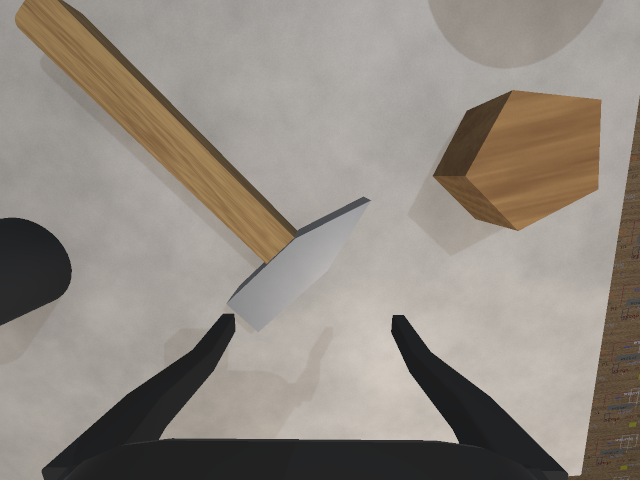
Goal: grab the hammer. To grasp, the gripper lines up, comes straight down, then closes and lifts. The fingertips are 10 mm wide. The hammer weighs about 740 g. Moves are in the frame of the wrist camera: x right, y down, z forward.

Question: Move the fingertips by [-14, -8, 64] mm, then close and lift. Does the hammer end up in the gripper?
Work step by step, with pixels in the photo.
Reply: Open fingertips: [245, 284] and [349, 285]
Their height above the table: 11 mm
Way in: a finger hits the hammer at [229, 302].
Answer: No
